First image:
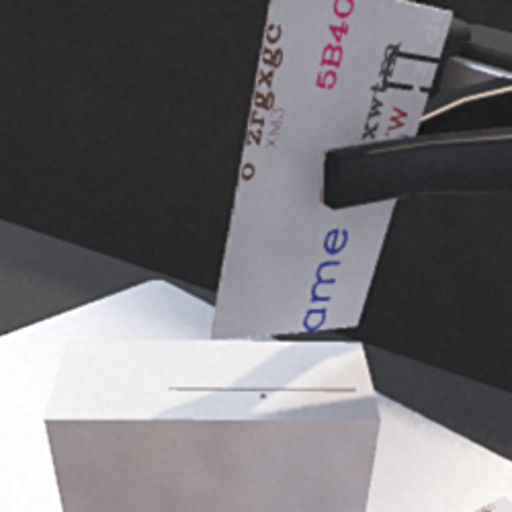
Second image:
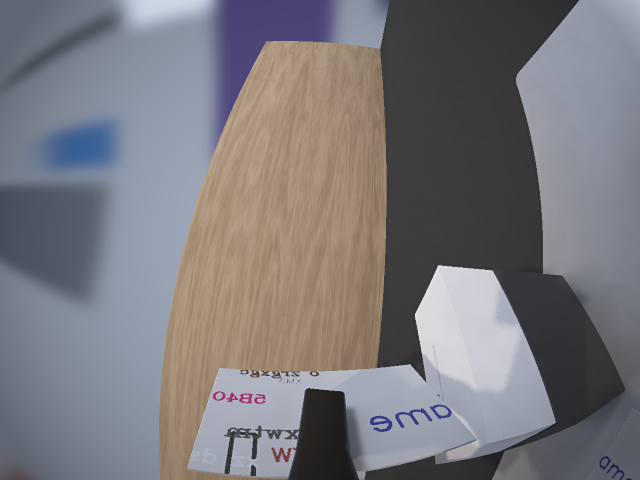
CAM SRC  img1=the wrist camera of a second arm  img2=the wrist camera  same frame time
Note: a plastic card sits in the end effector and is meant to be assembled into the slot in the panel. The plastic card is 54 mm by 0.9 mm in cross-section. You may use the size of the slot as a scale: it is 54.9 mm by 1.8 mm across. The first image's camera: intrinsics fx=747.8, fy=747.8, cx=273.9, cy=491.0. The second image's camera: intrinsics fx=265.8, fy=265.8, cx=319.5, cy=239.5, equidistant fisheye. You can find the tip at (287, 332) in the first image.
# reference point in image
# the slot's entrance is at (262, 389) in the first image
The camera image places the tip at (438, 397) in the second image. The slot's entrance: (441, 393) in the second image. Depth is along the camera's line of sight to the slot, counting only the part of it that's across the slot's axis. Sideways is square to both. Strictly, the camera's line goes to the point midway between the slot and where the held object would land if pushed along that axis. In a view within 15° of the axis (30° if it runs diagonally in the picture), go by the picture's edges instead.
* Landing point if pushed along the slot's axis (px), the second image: (460, 395)
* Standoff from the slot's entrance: 10.1 mm
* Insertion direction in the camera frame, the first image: [-0.04, 0.75, 0.66]
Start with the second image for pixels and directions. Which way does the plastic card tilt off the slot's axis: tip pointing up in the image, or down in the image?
Up
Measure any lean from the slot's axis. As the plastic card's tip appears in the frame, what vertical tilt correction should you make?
Tip tilted down
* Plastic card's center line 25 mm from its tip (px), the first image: (308, 251)
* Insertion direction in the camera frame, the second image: [0.99, 0.11, -0.03]
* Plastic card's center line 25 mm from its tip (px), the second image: (380, 408)
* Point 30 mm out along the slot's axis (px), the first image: (266, 294)
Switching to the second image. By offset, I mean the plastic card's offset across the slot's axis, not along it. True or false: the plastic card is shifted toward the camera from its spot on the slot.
True
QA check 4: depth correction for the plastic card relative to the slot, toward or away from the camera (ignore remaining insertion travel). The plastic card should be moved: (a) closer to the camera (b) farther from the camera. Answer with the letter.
b
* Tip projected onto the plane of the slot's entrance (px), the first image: (286, 362)
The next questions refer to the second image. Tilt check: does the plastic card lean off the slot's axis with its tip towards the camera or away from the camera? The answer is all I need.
Away
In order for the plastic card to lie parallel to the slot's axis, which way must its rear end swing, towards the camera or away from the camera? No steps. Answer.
Away
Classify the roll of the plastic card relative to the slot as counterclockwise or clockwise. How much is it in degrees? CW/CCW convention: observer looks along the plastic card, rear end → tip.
31° counterclockwise
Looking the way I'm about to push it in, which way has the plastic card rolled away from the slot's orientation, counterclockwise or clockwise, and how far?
Counterclockwise, 31°.
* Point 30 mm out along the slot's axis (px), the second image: (380, 394)
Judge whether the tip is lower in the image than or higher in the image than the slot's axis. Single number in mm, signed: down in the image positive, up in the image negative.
1.7
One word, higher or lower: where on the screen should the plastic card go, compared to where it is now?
higher
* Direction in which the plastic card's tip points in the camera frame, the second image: [0.99, 0.05, 0.15]
